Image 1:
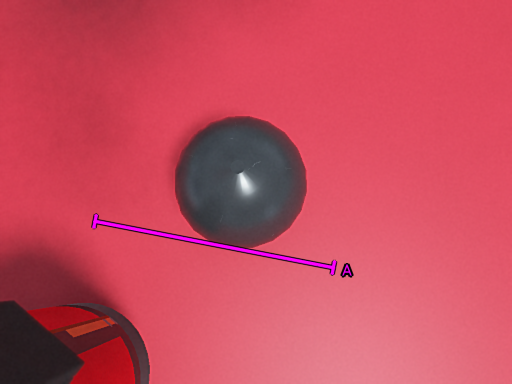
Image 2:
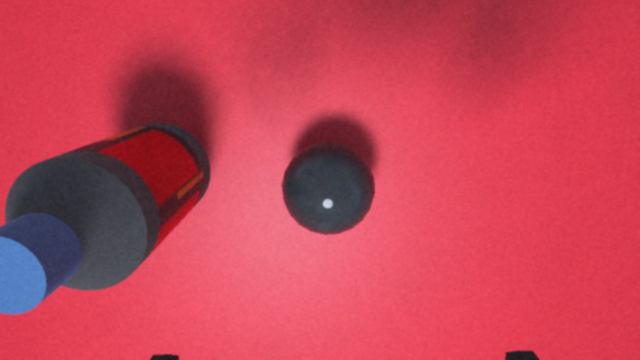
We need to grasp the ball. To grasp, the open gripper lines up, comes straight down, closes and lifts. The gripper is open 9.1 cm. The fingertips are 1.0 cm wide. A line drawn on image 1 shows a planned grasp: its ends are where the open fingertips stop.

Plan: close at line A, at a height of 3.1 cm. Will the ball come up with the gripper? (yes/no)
no
